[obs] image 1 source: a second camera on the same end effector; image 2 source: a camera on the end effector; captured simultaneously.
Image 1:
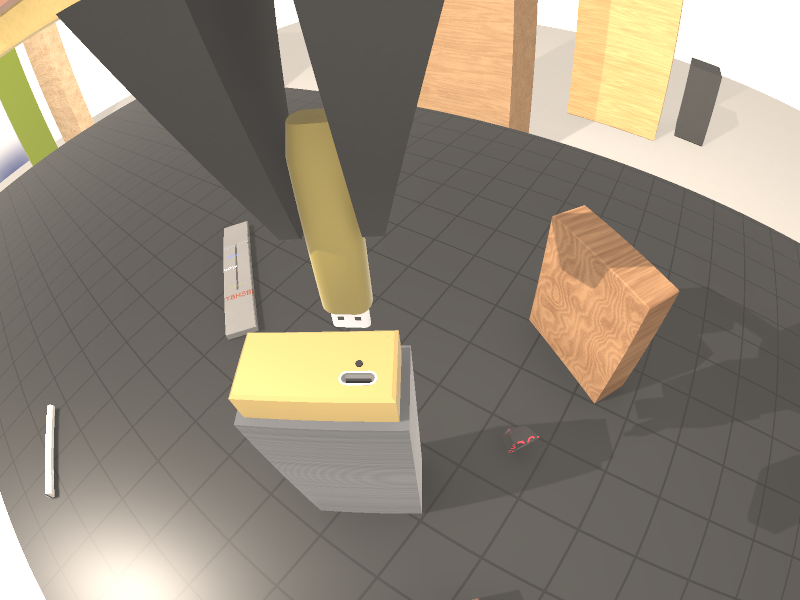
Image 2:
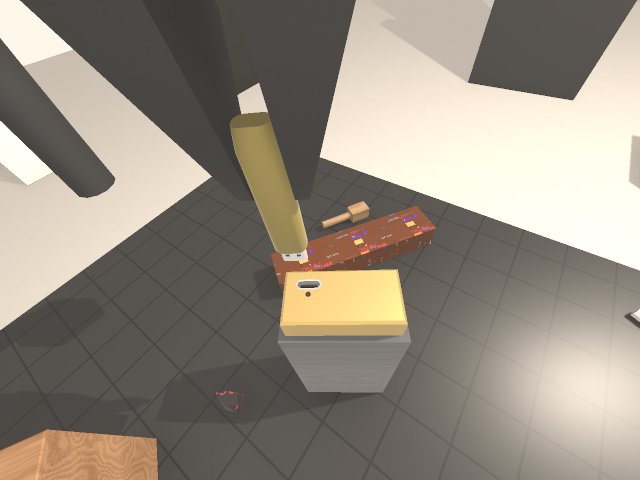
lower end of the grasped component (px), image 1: (352, 323)
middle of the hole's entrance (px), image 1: (357, 378)
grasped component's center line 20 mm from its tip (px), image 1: (338, 255)
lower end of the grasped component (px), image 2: (295, 258)
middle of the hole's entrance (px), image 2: (308, 284)
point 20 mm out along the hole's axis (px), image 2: (302, 255)
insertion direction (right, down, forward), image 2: [0.08, 0.62, 0.78]
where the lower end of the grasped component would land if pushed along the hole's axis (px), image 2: (303, 287)
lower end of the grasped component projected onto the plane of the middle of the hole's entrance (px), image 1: (365, 373)

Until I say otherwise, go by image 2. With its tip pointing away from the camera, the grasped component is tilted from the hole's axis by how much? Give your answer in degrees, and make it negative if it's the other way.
-1

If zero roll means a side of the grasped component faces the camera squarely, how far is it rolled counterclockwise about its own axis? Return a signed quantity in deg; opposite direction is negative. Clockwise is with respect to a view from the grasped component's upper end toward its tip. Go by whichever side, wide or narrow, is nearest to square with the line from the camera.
-21
